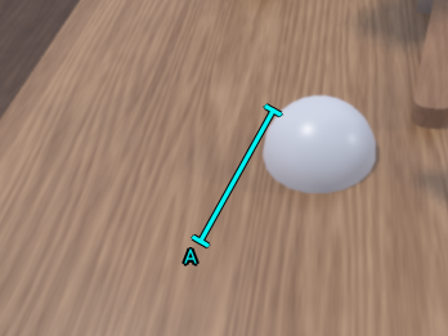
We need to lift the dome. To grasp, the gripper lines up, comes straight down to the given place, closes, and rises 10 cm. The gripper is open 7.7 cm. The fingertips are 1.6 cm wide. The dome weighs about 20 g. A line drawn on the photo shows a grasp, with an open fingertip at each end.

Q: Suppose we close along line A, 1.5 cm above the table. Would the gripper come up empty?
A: Yes.
